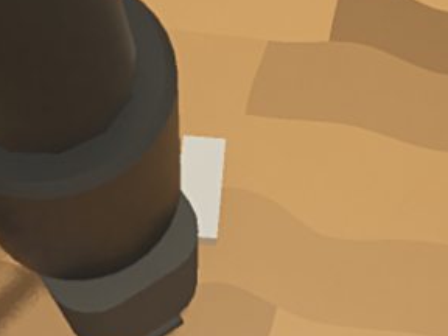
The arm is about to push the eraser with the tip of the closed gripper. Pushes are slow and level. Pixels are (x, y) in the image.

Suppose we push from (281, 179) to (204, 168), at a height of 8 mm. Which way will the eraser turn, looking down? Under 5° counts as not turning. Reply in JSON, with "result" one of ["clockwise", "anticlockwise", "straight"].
{"result": "anticlockwise"}
